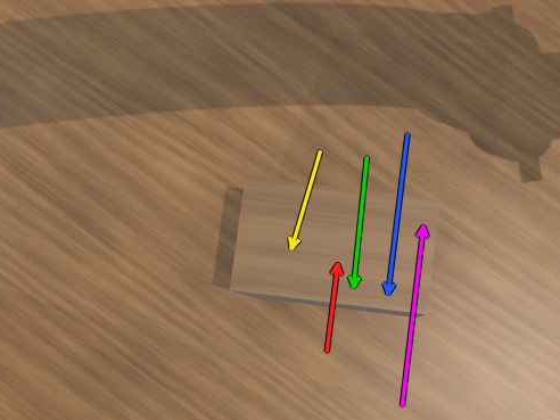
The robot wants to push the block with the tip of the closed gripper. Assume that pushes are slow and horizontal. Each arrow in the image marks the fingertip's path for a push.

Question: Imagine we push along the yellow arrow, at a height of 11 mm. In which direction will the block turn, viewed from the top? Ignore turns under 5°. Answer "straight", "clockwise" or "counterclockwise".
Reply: counterclockwise
